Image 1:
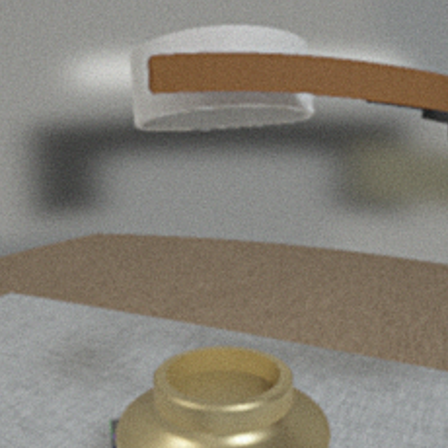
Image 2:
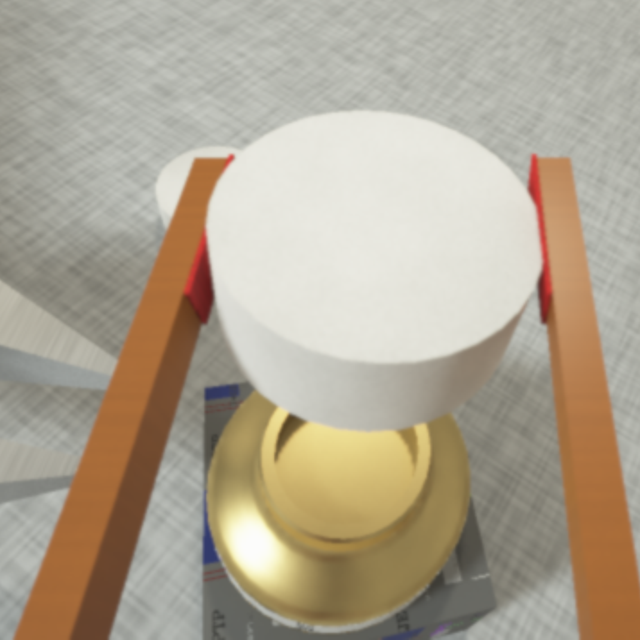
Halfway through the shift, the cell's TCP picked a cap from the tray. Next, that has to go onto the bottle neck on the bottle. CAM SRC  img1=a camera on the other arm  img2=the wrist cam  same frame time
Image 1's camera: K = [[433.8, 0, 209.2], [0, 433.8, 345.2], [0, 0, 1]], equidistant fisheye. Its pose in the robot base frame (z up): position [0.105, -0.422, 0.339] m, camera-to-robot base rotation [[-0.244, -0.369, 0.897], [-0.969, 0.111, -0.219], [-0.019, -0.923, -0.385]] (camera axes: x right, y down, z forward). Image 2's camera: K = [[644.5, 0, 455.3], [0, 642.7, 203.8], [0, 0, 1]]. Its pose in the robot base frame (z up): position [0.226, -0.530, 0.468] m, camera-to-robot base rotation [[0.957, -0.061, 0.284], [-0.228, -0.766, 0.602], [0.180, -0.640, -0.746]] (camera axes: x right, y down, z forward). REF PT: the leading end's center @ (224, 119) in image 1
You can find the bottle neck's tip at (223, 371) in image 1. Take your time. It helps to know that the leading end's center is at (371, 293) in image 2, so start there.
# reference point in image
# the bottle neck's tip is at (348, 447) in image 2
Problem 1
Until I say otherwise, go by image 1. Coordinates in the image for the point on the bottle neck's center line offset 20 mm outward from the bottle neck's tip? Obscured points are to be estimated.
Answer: (222, 321)
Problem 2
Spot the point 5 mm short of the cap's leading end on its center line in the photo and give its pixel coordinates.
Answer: (223, 104)
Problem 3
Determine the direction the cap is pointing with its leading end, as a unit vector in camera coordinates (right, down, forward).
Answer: [0.08, 0.92, 0.38]
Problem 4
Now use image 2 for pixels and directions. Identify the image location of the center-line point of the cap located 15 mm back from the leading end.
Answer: (378, 245)
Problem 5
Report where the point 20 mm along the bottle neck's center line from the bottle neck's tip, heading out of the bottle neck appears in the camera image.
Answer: (352, 422)
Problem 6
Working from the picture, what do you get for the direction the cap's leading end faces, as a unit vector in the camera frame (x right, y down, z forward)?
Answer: [-0.18, 0.68, 0.71]
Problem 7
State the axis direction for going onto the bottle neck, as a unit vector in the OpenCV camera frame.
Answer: [-0.18, 0.64, 0.75]
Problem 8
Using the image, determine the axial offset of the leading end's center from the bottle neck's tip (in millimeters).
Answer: 89.9
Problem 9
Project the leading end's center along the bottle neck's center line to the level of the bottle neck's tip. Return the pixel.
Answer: (346, 452)
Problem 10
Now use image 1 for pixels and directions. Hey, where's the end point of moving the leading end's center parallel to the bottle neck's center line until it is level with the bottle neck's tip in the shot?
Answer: (226, 372)
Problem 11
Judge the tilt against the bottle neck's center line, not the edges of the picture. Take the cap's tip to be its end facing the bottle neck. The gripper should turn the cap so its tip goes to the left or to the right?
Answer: So the tip goes to the left.
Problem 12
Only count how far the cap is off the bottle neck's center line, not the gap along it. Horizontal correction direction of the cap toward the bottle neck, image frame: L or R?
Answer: L
